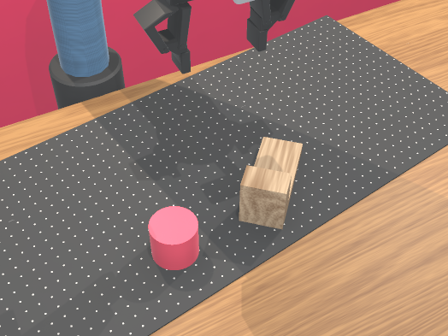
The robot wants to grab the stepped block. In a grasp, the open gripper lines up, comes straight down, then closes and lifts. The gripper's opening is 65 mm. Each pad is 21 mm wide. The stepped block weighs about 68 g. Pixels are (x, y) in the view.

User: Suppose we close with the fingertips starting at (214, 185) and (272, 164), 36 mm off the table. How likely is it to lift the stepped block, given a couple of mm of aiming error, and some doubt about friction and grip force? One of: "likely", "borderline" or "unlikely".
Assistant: unlikely
